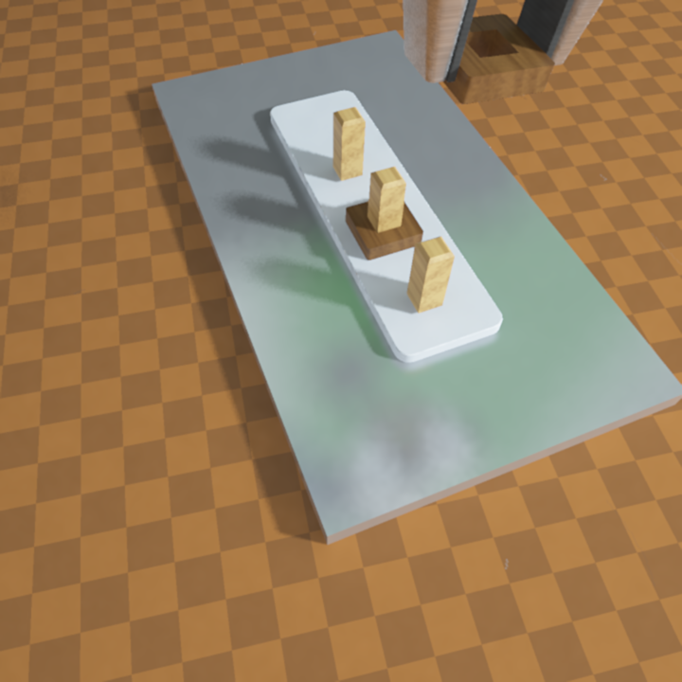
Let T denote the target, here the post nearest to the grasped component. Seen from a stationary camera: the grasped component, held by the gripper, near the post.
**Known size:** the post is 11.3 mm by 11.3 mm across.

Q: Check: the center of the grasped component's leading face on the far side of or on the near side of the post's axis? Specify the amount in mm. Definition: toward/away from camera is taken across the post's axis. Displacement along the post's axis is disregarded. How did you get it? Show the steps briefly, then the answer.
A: Bottom at [480, 71], post at [435, 247]
Gap along the axis ≈ 72.5 mm
Pushed straight on, it lands at [441, 245]
Its miss has a component of 3.2 px to the far side
Scale that way ≈ 1.96 px/mm
Offset = 3.2 / 1.96 = 1.6 mm
Final answer: Far side, 1.6 mm
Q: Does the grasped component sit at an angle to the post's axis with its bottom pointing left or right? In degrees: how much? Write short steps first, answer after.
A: Bottom at [480, 71]
10 mm back along its center line: [490, 36]
If it were straight, that would be at [487, 37]
The difference has a component of 3.0 px right
At about 3.76 px/mm, that's 3.0 / 3.76 = 0.8 mm
Its upper end leans asin(0.8 / 10) = 5° that way, so its bottom points left
Final answer: Left, 5°
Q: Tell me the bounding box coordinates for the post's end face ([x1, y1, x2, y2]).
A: [420, 236, 450, 258]
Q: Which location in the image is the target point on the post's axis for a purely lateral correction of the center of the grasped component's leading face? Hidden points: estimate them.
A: [471, 73]
